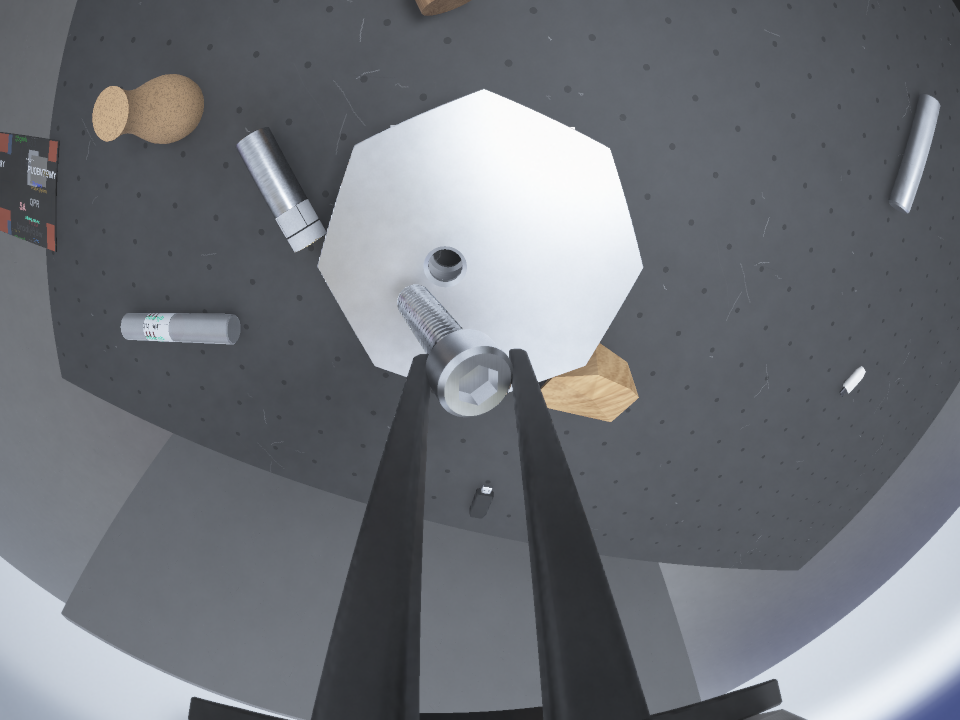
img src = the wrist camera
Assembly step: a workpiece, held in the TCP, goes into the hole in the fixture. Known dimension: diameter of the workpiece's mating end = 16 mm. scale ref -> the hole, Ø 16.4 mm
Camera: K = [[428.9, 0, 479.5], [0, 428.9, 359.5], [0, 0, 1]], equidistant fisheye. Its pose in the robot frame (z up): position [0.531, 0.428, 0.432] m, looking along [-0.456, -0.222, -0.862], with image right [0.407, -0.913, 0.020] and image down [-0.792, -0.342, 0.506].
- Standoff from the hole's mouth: 19.1 mm
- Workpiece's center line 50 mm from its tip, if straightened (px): (396, 358)
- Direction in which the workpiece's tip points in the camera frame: [-0.39, -0.46, 0.80]
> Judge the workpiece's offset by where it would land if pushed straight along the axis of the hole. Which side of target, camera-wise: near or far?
Far.
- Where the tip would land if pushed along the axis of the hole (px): (418, 285)
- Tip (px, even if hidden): (413, 300)
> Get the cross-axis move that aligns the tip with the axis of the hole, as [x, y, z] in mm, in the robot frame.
[13.5, -8.2, 0.0]
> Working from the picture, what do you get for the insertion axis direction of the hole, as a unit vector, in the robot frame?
[0.00, 0.00, -1.00]
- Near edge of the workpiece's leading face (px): (416, 285)
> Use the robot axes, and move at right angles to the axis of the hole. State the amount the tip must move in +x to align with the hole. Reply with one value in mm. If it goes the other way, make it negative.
+13.5
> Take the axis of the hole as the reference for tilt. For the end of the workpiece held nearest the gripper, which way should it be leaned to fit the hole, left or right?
left
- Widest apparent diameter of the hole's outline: 35 px
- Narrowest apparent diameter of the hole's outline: 33 px
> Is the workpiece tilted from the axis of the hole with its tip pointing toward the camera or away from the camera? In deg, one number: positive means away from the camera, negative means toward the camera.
+7
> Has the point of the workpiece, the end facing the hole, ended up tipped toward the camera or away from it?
Away from it
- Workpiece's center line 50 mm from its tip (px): (452, 351)
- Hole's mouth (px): (445, 267)
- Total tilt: 22°
